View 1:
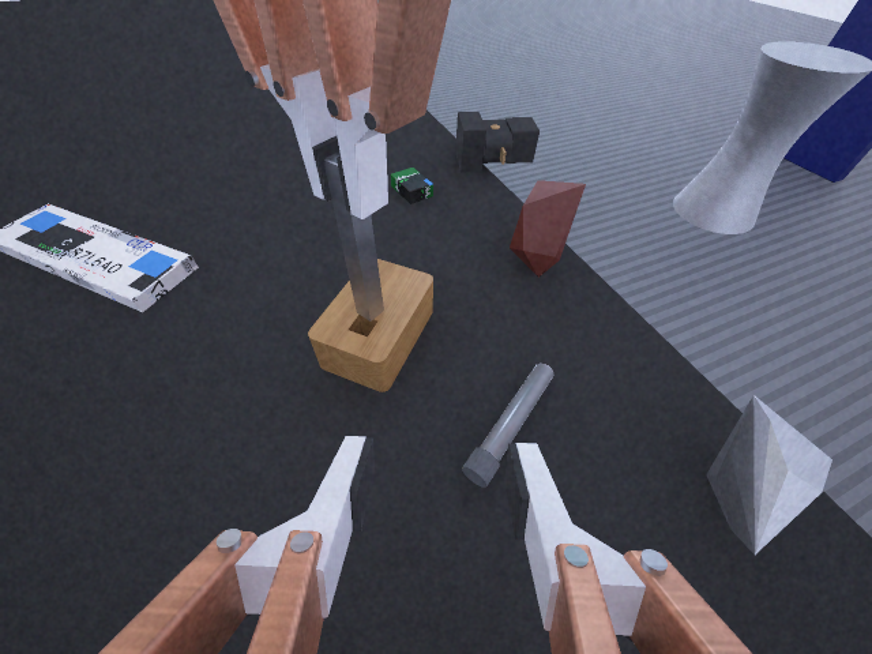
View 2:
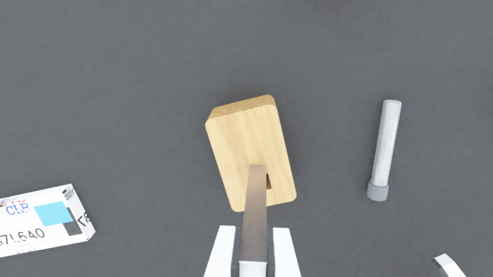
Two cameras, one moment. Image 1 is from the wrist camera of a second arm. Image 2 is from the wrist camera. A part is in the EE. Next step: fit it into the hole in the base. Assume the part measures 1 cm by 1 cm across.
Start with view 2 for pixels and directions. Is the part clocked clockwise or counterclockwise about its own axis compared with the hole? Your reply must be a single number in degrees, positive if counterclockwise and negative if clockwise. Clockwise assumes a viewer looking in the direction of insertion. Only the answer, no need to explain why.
-15

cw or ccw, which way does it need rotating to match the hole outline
ccw

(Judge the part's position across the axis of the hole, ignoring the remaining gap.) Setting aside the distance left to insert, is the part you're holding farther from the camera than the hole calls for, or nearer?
Nearer

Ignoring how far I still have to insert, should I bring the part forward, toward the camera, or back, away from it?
I should bring it back.

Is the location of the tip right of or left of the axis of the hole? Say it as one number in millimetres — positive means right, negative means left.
-2.1

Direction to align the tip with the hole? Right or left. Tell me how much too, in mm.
right, 2.1 mm

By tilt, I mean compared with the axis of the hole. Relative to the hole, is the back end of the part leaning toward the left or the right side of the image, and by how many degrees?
Toward the left side, 2 degrees

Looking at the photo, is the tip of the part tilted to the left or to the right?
To the right.
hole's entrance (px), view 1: [363, 325]
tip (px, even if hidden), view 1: [370, 312]
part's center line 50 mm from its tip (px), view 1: [355, 229]
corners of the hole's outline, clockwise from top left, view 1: [359, 314], [378, 321], [367, 336], [347, 329]
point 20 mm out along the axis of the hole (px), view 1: [357, 297]
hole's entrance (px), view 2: [261, 182]
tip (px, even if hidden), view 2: [257, 171]
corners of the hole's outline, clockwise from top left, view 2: [250, 177], [268, 173], [271, 188], [254, 192]
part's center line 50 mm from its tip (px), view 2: [255, 221]
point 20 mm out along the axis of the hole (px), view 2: [262, 200]
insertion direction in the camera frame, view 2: [0.02, -0.35, 0.94]
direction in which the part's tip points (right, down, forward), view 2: [0.06, -0.33, 0.94]
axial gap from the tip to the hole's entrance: 1.0 mm
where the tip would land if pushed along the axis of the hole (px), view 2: [257, 171]
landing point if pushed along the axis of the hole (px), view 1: [370, 313]

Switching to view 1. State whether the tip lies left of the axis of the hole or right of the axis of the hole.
right
